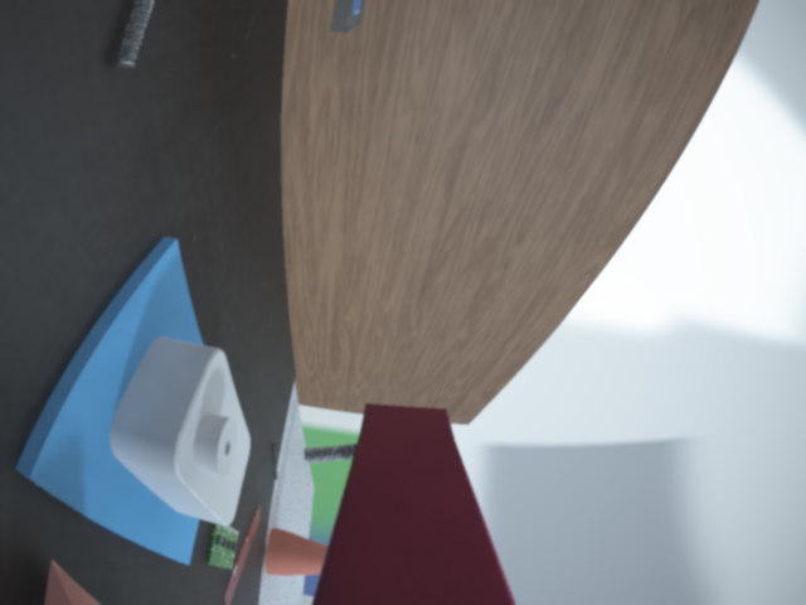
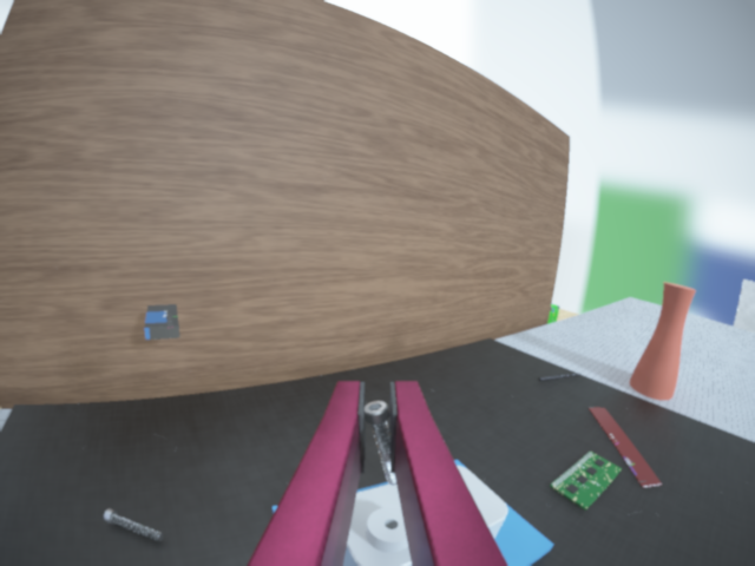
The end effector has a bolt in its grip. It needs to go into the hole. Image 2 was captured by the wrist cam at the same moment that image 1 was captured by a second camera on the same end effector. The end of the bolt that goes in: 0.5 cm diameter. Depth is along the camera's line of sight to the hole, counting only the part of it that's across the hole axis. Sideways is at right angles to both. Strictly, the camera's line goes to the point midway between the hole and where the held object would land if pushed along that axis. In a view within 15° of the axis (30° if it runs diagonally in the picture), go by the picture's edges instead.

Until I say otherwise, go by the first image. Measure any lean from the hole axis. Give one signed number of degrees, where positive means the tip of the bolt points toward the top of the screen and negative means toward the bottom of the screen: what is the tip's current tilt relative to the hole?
-13.1

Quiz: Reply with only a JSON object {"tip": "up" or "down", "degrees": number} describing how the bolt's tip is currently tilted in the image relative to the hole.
{"tip": "down", "degrees": 13.1}

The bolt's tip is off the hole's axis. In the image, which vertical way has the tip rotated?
Down

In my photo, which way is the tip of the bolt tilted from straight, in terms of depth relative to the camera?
Away from the camera

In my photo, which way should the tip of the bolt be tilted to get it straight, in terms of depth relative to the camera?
Toward the camera

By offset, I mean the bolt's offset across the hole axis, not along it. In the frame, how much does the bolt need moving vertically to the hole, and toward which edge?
2.3 mm, toward the bottom edge
